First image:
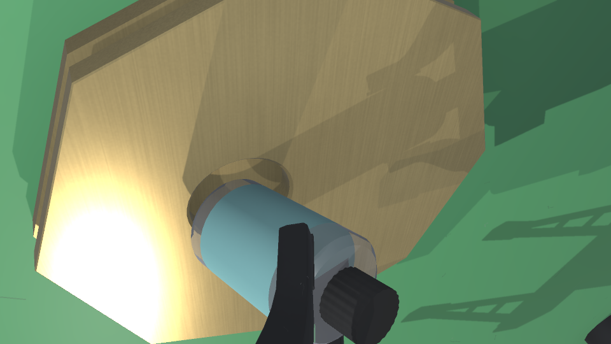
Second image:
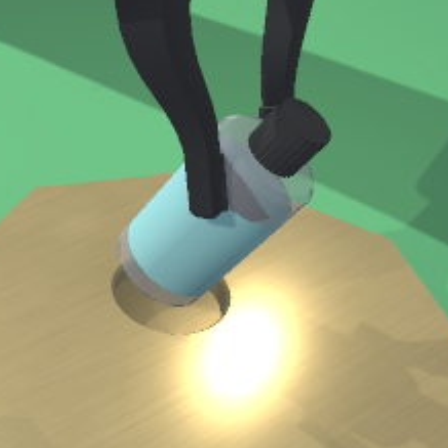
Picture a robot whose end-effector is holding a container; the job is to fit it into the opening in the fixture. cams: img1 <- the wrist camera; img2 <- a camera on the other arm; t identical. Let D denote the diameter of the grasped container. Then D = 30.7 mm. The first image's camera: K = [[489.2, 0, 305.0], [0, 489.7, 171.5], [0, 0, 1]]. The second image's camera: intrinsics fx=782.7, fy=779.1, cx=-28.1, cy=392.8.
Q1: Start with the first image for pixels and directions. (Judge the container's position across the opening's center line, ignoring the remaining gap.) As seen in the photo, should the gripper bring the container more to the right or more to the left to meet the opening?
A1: It should bring it more to the right.
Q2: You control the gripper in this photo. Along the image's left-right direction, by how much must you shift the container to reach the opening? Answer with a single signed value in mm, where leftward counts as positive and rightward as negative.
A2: -6.1 mm
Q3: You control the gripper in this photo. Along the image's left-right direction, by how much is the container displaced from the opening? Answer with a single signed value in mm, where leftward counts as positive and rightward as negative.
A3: +6.1 mm
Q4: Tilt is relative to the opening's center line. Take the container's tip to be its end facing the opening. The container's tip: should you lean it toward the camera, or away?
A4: toward
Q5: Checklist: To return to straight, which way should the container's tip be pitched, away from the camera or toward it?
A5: The tip should be pitched 13° toward the camera.
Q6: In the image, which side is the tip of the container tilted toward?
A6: Left
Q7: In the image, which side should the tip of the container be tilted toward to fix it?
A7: Right
